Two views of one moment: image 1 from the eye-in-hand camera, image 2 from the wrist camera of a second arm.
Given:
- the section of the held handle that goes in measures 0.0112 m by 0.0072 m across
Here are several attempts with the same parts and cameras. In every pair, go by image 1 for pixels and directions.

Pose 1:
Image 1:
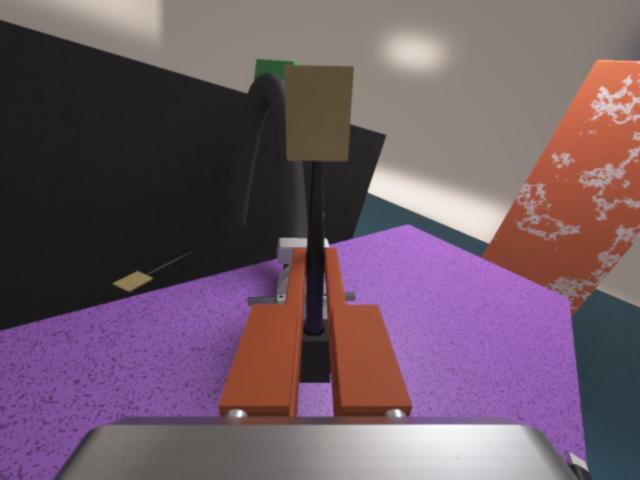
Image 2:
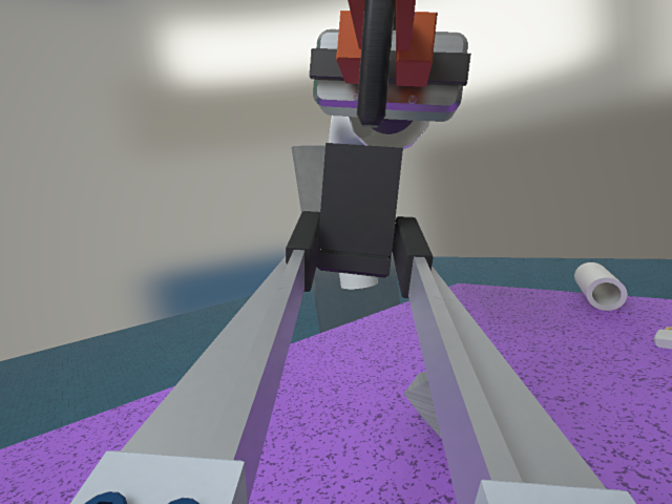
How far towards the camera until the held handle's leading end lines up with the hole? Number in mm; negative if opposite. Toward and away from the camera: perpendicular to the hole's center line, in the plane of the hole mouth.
-12.2

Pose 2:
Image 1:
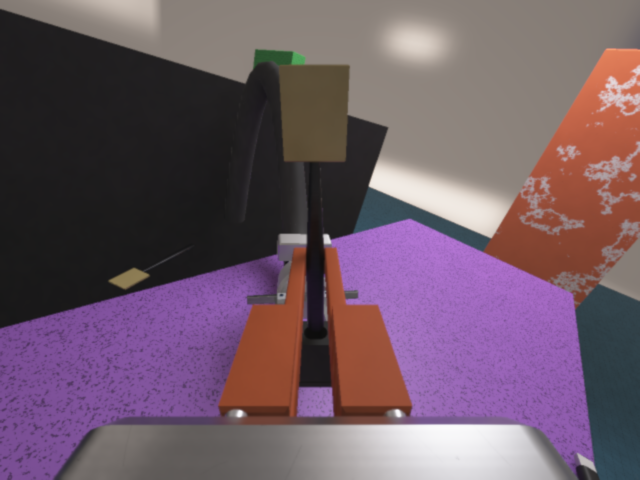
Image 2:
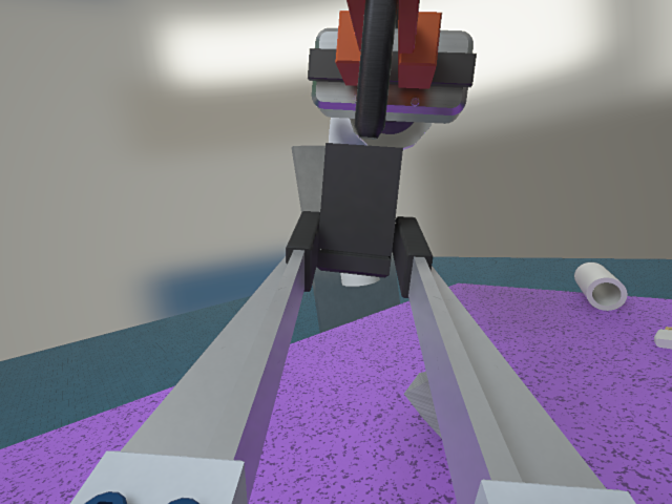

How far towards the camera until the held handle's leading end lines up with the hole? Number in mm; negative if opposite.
-2.1
